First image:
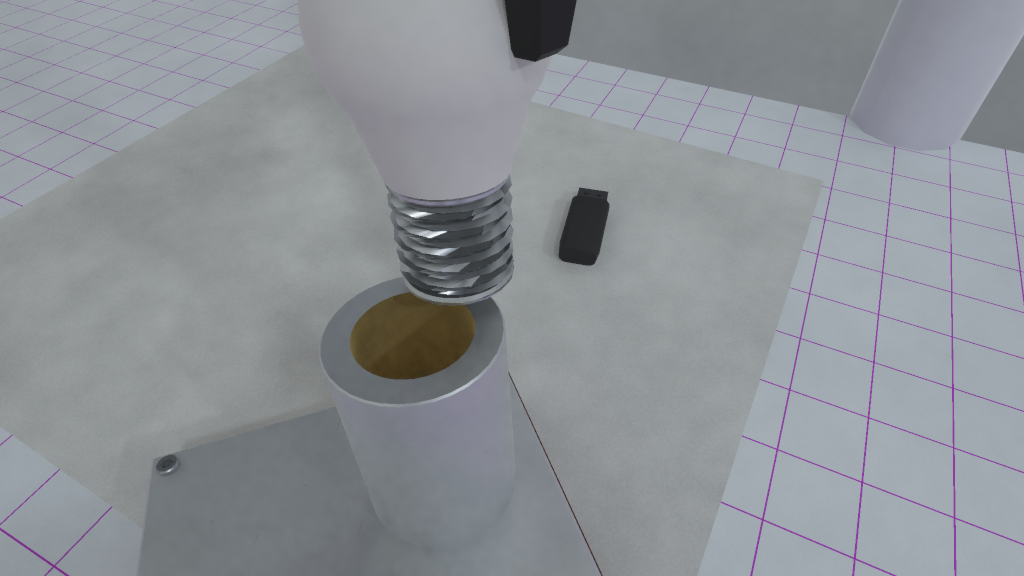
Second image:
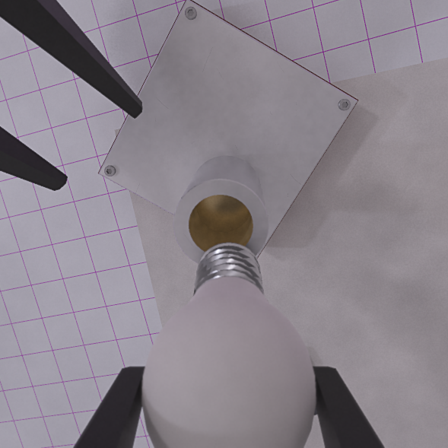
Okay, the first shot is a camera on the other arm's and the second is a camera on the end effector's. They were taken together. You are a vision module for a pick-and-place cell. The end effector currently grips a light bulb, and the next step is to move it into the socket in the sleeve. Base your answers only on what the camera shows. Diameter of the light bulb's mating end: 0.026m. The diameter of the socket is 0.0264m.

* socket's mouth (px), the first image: (412, 331)
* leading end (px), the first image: (458, 273)
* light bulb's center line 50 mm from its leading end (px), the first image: (433, 44)
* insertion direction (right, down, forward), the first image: [0.05, 0.76, 0.65]
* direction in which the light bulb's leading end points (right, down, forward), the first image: [0.04, 0.80, 0.60]
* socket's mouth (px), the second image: (220, 225)
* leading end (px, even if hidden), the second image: (228, 269)
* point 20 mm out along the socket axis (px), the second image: (217, 246)
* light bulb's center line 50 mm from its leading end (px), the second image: (228, 369)
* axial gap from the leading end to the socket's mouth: 3 mm
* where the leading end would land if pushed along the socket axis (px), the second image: (229, 265)
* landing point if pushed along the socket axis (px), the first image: (460, 283)

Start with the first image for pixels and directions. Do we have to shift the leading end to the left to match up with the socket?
yes

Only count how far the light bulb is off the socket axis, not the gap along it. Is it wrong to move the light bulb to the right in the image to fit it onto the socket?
Yes

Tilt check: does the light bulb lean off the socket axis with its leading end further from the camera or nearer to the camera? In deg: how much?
nearer, 3.3°

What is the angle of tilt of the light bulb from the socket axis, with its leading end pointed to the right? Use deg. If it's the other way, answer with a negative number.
-1.3

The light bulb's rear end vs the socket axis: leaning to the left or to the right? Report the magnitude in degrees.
right, 1.3°

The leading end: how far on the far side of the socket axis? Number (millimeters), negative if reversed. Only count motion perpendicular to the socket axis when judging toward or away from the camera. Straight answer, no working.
13

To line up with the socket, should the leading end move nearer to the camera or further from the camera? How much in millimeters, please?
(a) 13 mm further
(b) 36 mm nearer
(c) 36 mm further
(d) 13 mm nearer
d

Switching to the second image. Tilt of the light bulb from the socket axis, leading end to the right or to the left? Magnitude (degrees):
left, 2.1°
